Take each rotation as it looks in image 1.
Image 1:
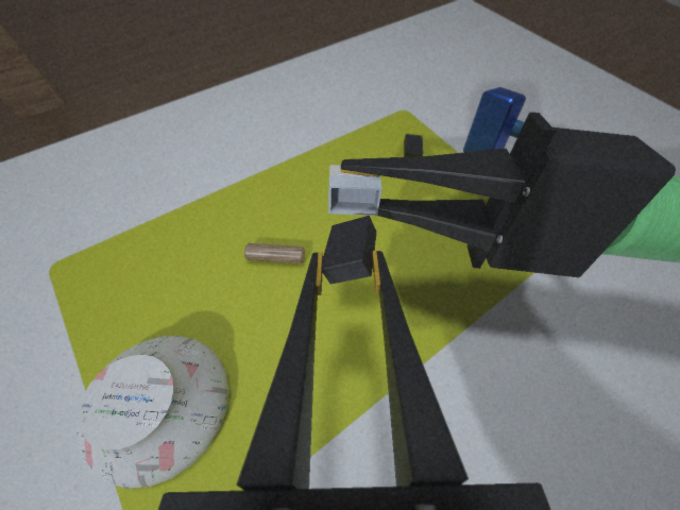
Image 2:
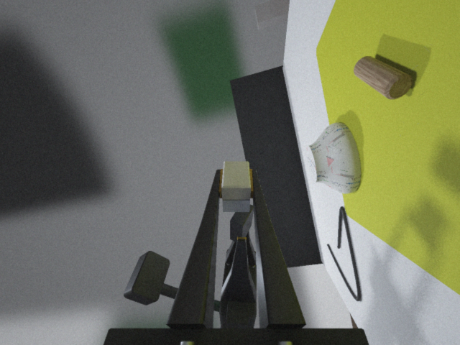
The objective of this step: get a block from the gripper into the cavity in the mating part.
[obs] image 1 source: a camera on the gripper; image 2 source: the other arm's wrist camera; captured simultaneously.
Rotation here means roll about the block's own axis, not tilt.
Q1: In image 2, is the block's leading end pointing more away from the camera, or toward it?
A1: toward
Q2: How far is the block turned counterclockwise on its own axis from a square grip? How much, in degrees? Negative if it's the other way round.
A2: 22.8
